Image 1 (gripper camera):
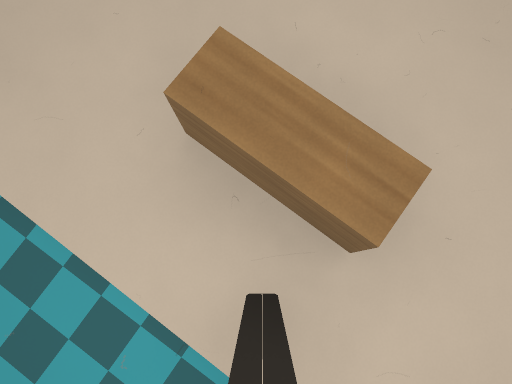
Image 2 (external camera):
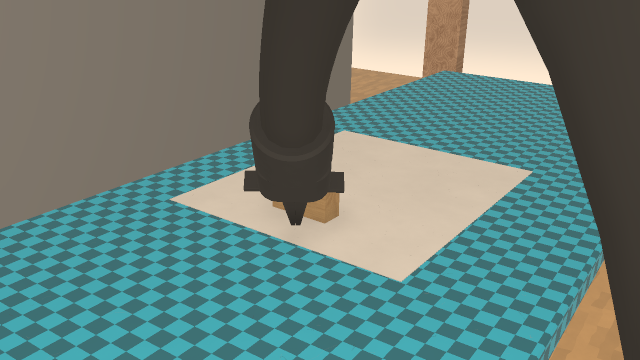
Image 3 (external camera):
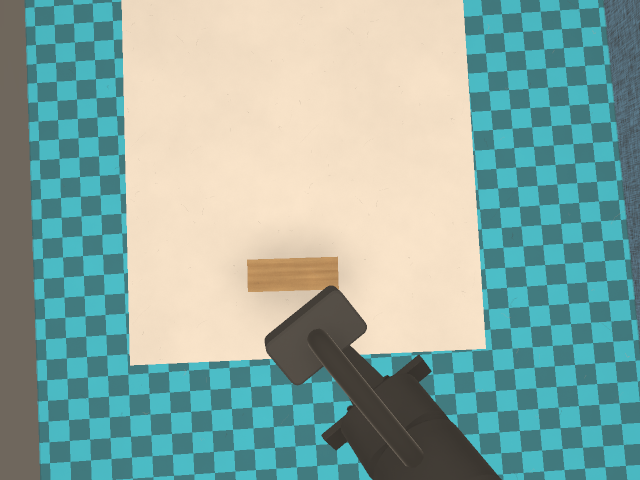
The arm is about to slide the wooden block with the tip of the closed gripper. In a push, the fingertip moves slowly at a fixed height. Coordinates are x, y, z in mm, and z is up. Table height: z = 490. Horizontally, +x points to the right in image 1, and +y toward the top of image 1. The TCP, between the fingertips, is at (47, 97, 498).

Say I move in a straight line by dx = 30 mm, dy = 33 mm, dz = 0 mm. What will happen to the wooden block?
It slides, and turns counterclockwise by about 20° (seen from above).

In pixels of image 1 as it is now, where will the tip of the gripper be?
(349, 200)

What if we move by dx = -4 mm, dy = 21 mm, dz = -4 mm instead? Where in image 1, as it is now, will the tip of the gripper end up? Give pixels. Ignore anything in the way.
(251, 237)

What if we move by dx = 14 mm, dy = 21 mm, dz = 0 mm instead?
(303, 235)
